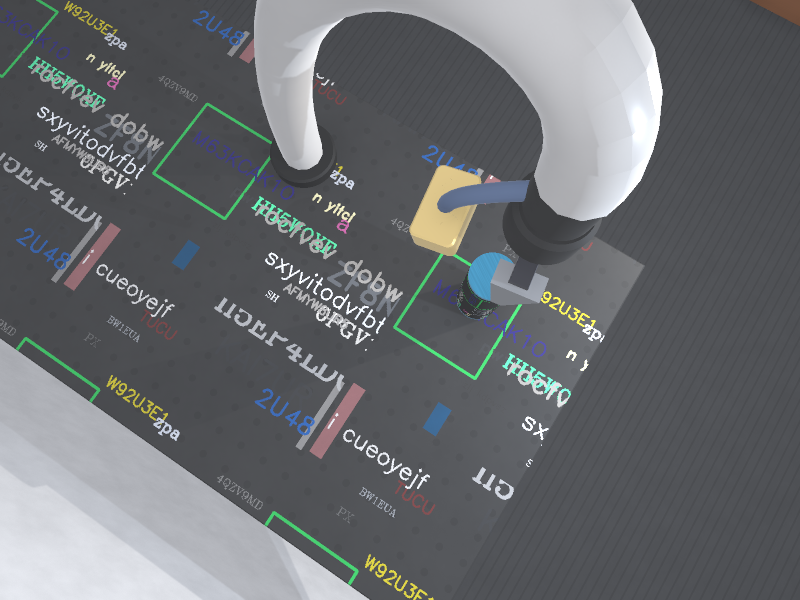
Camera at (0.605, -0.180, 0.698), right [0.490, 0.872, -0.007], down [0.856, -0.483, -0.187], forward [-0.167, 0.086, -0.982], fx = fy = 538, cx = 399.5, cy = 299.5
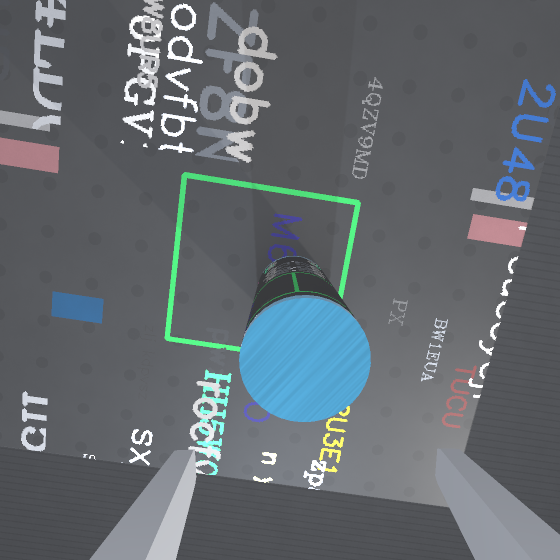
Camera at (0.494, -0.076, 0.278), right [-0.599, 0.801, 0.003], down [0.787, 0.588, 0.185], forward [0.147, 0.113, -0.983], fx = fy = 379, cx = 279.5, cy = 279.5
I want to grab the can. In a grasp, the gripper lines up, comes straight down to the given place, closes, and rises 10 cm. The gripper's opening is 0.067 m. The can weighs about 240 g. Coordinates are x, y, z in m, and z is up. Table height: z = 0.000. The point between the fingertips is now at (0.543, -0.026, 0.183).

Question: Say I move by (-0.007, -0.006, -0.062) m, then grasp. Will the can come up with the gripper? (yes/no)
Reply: yes

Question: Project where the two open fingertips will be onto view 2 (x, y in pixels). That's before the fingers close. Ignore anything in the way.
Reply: (223, 348) and (377, 347)

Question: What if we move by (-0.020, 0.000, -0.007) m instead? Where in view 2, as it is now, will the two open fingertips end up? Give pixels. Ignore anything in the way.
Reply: (238, 396) and (470, 395)

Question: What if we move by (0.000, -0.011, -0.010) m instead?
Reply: (171, 421) and (394, 420)
